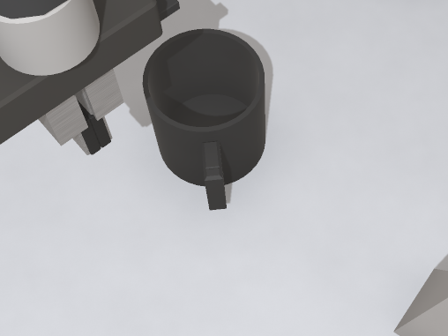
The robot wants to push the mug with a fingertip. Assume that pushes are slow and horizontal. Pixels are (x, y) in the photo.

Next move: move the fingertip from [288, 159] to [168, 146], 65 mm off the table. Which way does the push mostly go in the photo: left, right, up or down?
left

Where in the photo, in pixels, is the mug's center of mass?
[209, 122]

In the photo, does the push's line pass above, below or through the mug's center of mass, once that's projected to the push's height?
Below it

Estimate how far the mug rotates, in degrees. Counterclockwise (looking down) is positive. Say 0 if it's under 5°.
-32
